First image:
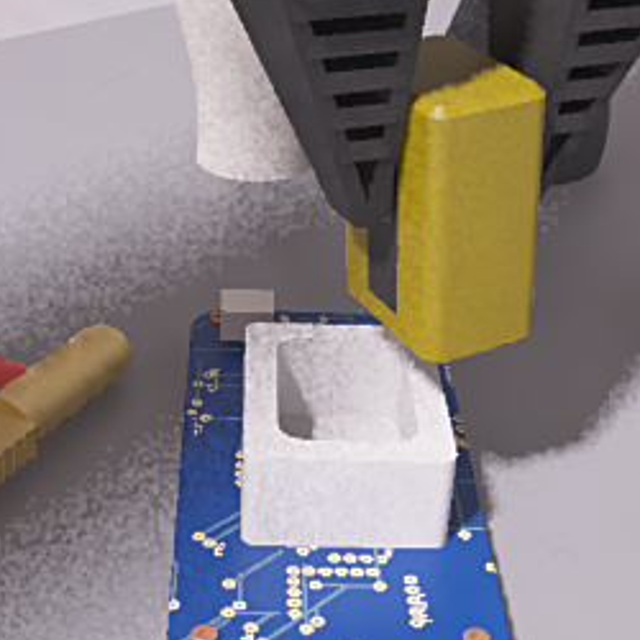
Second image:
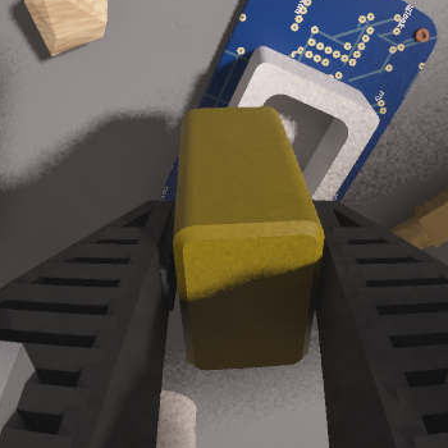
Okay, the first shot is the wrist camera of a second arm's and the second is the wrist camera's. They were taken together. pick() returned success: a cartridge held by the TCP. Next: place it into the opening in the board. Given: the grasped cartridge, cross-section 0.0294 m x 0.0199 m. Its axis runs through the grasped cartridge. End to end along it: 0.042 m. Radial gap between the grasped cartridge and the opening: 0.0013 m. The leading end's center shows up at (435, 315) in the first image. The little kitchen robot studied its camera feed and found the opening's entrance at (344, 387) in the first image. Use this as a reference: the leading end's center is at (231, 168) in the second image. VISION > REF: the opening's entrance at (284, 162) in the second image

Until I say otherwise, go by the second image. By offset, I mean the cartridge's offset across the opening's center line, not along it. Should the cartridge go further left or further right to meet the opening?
right
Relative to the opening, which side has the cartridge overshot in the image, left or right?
Left
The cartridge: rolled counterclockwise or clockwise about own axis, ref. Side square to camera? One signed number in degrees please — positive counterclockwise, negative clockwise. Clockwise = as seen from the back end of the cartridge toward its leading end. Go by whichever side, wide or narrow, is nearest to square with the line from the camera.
-5.6
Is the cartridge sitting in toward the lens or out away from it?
in
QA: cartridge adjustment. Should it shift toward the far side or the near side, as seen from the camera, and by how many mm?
Far side, 6.8 mm
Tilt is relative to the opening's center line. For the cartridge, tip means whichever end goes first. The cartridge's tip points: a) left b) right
a
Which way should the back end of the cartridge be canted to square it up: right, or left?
It should be canted left.
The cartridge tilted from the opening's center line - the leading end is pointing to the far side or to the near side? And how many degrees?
Near side, 1.2°
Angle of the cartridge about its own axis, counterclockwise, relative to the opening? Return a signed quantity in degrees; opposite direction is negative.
24.2
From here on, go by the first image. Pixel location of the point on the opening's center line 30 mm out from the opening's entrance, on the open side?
(356, 223)
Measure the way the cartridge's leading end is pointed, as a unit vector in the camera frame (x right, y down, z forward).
[0.02, 0.87, 0.49]
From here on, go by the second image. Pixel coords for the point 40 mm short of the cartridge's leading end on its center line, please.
(248, 301)
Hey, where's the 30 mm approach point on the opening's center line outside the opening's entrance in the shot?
(296, 233)
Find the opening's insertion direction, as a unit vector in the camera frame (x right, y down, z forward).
[-0.01, -0.53, 0.85]
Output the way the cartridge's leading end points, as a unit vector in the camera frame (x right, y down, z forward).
[-0.08, -0.54, 0.83]
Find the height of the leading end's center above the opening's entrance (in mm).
14.1 mm
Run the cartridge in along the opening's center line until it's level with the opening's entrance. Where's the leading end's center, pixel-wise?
(232, 141)
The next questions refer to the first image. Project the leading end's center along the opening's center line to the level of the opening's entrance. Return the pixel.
(428, 388)
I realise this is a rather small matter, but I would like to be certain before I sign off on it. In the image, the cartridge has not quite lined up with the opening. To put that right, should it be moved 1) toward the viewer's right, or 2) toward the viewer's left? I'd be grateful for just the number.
2
